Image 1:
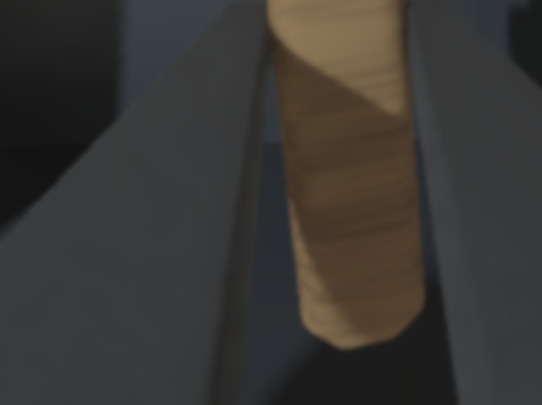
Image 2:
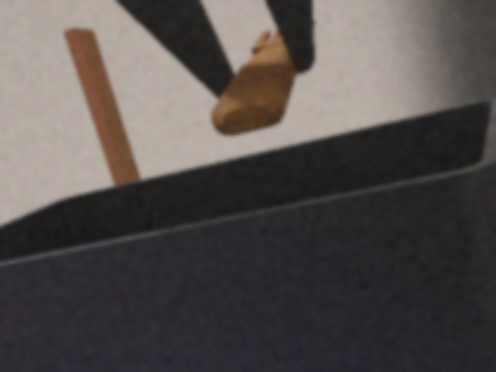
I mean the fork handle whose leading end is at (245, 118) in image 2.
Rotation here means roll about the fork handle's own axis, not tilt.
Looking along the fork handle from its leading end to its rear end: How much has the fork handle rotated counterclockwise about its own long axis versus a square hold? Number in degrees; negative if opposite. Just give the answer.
-11

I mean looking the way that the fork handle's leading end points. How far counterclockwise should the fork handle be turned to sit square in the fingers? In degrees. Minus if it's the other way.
-11

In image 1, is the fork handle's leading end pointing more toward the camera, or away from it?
Away

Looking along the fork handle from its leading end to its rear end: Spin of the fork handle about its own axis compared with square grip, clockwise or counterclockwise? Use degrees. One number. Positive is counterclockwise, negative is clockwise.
-11

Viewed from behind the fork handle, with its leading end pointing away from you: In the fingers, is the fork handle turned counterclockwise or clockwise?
Counterclockwise
